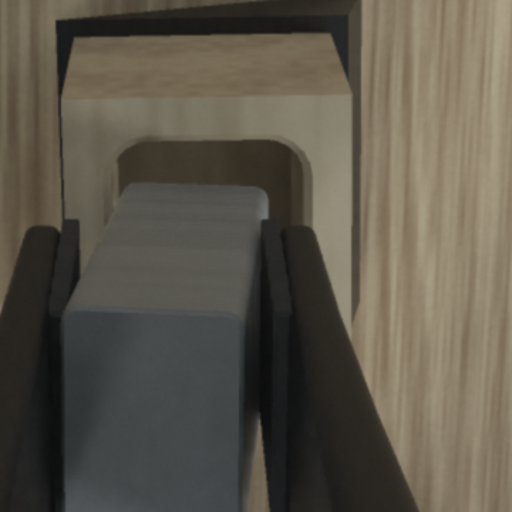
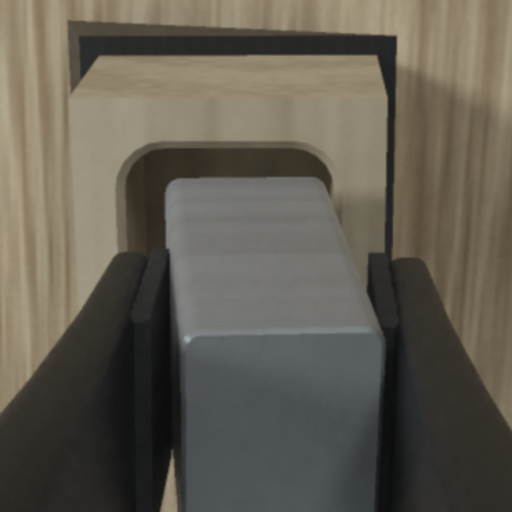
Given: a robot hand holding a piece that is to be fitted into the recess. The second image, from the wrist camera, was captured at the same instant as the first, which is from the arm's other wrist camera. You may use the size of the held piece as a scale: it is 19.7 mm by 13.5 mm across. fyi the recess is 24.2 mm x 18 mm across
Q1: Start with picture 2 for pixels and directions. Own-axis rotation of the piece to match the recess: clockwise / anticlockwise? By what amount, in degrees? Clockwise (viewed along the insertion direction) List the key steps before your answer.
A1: Across its tip, its midline runs from (166, 287) to (323, 285)
Matched to the recess, that would run from (166, 289) to (323, 284)
So it's rolled about 1° clockwise
Final answer: Anticlockwise, 1°
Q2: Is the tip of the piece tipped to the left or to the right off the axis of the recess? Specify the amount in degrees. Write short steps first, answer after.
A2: Tip at (244, 286)
30 mm back along its center line: (277, 441)
If it were straight, that would be at (229, 414)
The difference has a component of 50.6 px to the right
At about 14.47 px/mm, that's 50.6 / 14.47 = 3.5 mm
Its back end leans asin(3.5 / 30) = 7° that way, so its tip points to the left
Final answer: Left, 7°
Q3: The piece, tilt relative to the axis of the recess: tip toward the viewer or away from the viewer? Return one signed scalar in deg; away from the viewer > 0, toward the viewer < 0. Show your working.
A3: Tip at (244, 286)
30 mm back along its center line: (277, 441)
If it were straight, that would be at (229, 414)
The difference has a component of 22.1 px away from the viewer
At about 13.43 px/mm, that's 22.1 / 13.43 = 1.6 mm
Its back end leans asin(1.6 / 30) = 3° that way, so its tip points toward the viewer
Final answer: -3
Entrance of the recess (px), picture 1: (208, 264)
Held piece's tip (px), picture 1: (194, 286)
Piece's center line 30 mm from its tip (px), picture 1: (156, 418)
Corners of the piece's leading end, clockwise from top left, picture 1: (122, 181), (268, 186), (265, 389), (122, 383)
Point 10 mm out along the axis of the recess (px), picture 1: (211, 308)
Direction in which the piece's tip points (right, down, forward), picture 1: [0.11, -0.15, 0.98]
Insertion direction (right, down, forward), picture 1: [0.00, -0.22, 0.98]
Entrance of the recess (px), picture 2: (230, 286)
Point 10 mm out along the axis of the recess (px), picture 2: (224, 321)
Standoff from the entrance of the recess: 2.9 mm
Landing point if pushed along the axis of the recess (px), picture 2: (246, 276)
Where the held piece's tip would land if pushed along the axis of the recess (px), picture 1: (194, 273)
